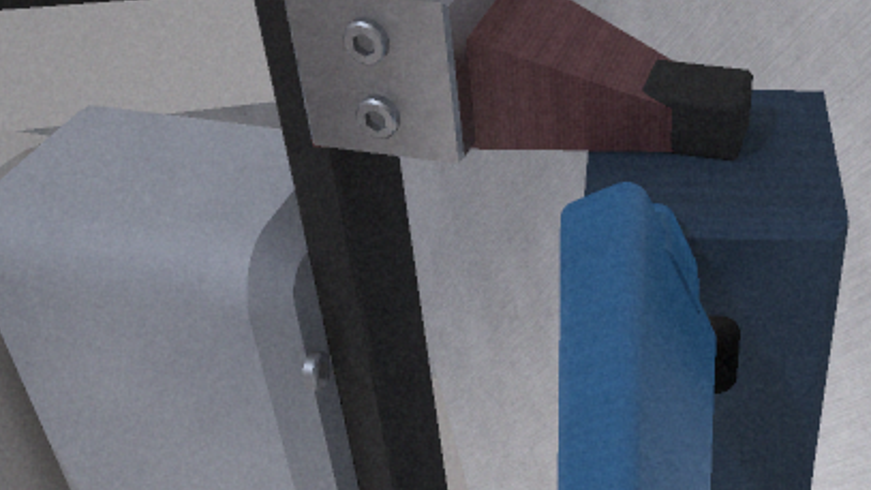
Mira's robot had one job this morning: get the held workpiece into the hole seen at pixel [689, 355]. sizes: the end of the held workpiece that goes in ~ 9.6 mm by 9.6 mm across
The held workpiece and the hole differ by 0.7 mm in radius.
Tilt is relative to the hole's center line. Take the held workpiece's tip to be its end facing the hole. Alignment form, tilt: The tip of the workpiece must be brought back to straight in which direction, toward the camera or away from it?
The tip must be brought back 3° toward the camera.
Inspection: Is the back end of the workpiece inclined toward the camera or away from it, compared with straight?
The back end is inclined 3° toward the camera.
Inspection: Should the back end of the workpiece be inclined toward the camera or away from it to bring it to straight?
The back end should be inclined 3° away from the camera.
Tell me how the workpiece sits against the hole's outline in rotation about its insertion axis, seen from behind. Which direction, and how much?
Counterclockwise, 25 degrees
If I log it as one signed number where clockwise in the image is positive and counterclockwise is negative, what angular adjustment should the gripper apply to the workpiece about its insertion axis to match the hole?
25°
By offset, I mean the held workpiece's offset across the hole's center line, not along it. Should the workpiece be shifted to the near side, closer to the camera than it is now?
No
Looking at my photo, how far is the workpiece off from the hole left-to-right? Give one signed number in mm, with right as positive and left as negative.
-5.0 mm
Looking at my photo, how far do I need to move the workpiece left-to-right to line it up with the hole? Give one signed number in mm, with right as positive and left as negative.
+5.0 mm
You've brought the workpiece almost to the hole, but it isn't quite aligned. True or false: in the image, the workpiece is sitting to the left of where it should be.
True
